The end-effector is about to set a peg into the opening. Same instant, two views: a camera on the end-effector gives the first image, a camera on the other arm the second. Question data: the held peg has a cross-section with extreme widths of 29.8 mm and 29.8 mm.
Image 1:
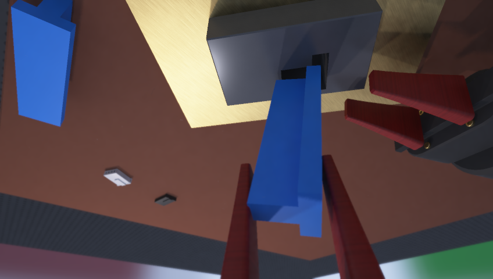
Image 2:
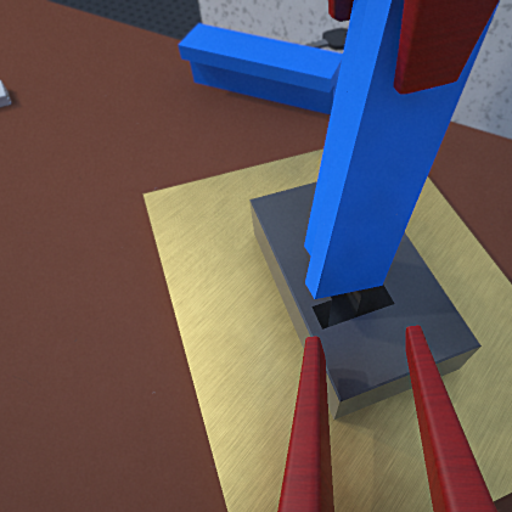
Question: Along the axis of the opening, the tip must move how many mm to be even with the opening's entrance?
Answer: 7.5 mm
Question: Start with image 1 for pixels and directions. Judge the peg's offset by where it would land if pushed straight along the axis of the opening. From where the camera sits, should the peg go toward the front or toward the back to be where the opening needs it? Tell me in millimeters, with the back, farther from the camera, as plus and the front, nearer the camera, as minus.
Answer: -2.3 mm
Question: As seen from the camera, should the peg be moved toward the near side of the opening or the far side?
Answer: near
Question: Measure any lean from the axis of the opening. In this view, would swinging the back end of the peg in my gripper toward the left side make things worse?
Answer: Yes
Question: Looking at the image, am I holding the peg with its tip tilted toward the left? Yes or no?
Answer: No
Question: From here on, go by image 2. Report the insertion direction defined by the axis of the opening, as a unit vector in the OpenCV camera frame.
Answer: [-0.02, 0.51, 0.86]
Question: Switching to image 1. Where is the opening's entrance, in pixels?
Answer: (304, 75)
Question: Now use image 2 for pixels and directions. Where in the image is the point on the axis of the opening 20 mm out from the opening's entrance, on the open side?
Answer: (348, 255)
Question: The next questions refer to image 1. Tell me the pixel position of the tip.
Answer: (298, 86)
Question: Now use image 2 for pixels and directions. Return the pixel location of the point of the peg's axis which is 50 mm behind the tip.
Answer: (366, 146)
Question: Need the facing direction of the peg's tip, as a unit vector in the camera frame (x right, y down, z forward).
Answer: [-0.16, 0.69, 0.70]
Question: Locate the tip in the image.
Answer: (332, 266)
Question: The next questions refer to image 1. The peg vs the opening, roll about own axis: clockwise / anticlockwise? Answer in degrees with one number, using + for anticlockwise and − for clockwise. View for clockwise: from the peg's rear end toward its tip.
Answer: 1
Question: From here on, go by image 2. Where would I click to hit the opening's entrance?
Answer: (342, 284)
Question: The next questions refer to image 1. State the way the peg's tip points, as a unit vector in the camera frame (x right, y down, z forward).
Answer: [0.20, -0.65, 0.73]
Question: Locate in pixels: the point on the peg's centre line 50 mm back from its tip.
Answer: (293, 131)
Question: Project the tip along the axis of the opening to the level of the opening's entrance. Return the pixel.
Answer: (296, 79)
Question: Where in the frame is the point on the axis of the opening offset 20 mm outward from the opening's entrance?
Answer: (308, 95)
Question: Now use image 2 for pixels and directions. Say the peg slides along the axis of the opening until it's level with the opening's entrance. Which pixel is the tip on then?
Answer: (331, 277)
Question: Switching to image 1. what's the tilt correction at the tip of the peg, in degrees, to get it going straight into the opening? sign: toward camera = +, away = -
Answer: +14°
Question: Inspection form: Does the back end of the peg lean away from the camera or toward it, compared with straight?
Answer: The back end leans 14° toward the camera.
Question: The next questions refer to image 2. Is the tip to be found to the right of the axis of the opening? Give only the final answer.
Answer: No
